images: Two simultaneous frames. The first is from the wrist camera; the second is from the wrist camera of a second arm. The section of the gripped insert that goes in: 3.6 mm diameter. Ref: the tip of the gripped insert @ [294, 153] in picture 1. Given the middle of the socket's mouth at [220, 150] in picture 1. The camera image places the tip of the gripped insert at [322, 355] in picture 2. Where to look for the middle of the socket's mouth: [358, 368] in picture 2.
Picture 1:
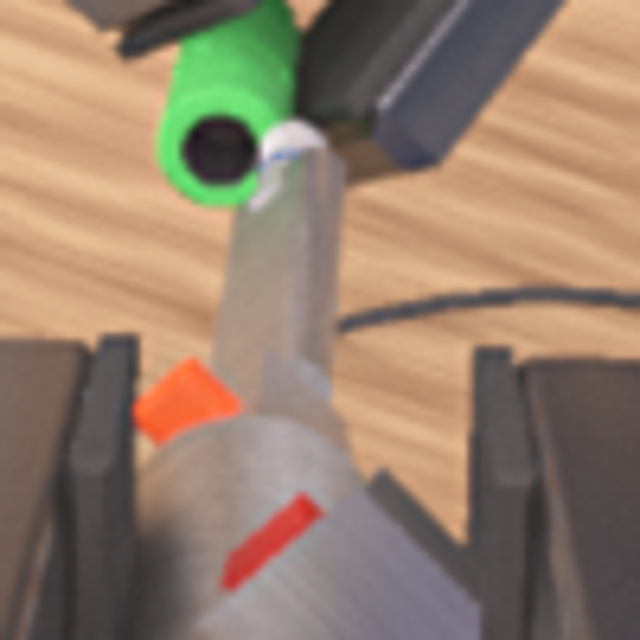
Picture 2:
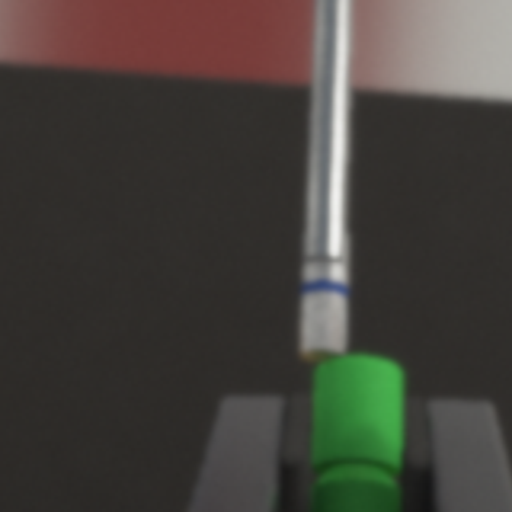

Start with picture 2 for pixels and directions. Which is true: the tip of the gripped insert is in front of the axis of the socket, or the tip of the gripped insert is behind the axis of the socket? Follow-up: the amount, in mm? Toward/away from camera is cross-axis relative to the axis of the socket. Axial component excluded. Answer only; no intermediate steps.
In front, 2.7 mm

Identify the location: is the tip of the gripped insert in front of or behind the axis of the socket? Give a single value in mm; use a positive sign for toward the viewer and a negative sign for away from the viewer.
+2.7

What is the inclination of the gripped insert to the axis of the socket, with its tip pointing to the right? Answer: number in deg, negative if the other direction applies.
0

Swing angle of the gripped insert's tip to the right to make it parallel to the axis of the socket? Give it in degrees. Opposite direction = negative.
0
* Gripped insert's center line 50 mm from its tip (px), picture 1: [247, 566]
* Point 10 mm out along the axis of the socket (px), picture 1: [208, 213]
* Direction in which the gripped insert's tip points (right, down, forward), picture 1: [0.07, -0.24, 0.97]
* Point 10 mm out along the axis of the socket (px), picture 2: [361, 254]
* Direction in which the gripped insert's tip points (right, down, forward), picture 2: [-0.03, 0.91, -0.42]
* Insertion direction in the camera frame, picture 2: [-0.03, 0.91, -0.42]
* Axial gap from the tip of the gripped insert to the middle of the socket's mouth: 0.1 mm
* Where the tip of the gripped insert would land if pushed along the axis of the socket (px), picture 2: [321, 357]
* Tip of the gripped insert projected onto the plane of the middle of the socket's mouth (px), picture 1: [294, 152]
